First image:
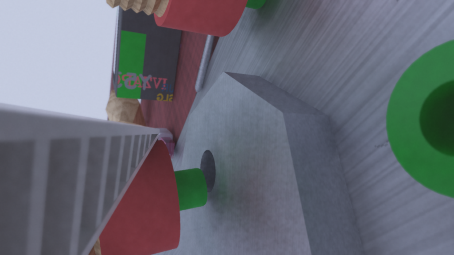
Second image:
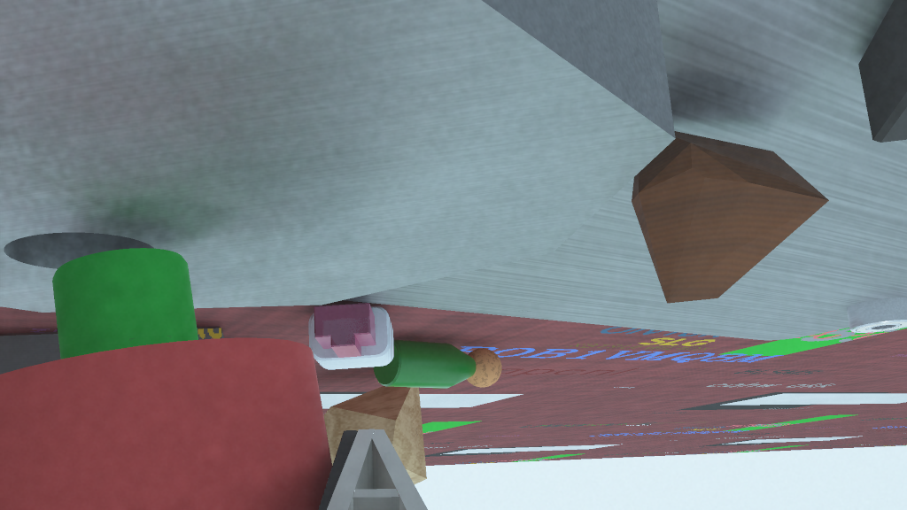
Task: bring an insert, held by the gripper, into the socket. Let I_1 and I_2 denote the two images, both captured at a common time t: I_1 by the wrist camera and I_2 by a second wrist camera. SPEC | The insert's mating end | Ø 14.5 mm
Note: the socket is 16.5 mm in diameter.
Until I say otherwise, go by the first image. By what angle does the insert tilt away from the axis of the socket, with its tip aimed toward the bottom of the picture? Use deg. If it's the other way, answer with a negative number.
-7
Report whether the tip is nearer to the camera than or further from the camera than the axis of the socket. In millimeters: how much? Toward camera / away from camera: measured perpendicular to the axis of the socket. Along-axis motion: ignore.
0 mm
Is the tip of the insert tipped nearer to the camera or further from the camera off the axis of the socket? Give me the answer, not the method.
Nearer
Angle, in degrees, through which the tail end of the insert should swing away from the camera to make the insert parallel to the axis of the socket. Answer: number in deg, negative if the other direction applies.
-3
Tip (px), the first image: (201, 186)
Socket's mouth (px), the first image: (207, 171)
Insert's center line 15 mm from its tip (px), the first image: (161, 193)
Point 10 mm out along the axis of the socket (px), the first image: (182, 171)
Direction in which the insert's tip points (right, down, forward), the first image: [0.92, -0.10, 0.39]
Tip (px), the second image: (120, 267)
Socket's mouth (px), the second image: (82, 252)
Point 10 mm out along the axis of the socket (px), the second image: (80, 338)
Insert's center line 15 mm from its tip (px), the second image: (137, 399)
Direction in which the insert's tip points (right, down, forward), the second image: [-0.20, -0.95, 0.24]
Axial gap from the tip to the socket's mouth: 3 mm
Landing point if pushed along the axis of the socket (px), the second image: (121, 244)
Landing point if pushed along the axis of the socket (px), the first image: (208, 186)
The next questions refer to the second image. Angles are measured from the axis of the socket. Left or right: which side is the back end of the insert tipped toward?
Right
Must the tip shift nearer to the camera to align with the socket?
No
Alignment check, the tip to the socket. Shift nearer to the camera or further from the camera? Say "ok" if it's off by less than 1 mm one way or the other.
Further
